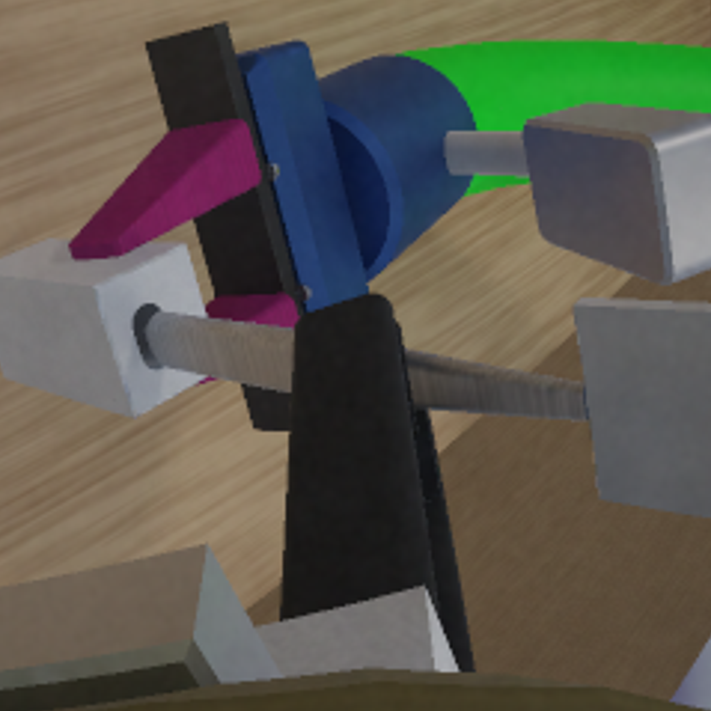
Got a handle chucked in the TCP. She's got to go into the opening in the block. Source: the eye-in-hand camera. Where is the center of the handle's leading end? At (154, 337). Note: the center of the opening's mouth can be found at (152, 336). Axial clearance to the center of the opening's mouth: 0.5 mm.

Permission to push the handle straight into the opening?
Yes. It's lined up and straight, so guide it straight in.

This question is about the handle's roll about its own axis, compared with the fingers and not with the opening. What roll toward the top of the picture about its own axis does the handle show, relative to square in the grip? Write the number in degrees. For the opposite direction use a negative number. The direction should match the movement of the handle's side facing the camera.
+9.2
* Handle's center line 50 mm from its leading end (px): (327, 366)
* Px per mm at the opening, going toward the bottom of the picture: 4.8
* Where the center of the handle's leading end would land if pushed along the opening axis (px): (152, 337)
